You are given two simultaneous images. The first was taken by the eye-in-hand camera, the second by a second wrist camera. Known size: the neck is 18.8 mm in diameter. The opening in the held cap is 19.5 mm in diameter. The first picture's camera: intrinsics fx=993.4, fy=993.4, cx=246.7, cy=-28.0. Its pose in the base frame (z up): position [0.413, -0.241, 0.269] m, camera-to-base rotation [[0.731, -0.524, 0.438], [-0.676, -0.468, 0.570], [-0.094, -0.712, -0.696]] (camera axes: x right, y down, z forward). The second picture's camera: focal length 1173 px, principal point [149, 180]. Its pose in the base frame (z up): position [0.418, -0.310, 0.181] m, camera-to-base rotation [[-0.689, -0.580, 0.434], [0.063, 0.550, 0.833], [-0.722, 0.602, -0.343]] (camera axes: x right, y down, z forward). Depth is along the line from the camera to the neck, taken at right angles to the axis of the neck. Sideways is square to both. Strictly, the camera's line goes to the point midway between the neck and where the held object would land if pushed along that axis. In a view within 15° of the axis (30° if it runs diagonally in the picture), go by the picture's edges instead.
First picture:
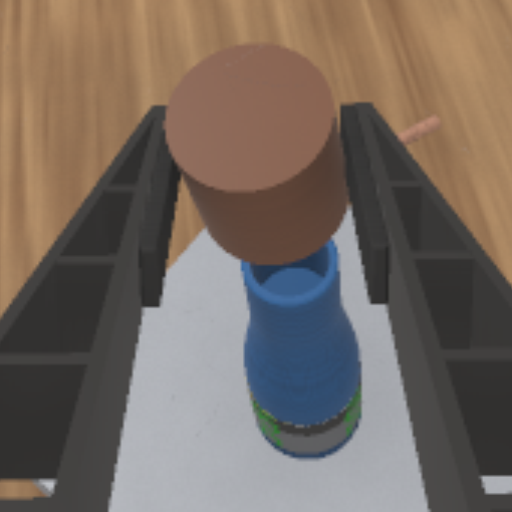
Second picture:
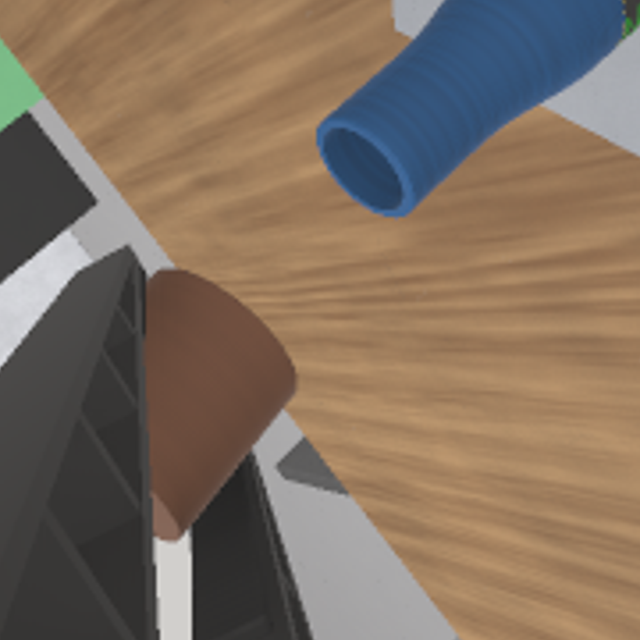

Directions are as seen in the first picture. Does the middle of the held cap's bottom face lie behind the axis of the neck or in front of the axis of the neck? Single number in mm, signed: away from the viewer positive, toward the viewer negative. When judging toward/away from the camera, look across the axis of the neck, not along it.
-9
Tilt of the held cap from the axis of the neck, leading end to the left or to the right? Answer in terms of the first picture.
Right
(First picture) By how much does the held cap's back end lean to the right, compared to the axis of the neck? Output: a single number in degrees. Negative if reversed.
-5
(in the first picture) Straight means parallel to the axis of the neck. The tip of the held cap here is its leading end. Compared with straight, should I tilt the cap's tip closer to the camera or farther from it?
Closer to the camera.
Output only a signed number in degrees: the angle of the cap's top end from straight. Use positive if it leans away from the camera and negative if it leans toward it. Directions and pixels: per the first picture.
-5
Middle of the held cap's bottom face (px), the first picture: [274, 193]
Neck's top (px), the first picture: [289, 258]
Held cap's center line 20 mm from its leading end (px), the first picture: [253, 129]
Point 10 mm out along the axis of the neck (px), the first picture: [286, 231]
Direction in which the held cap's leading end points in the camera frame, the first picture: [0.17, 0.63, 0.76]
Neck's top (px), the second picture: [362, 169]
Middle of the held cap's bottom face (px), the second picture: [223, 333]
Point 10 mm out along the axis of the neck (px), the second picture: [316, 210]
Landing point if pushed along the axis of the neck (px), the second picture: [399, 170]
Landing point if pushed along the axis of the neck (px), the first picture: [288, 301]
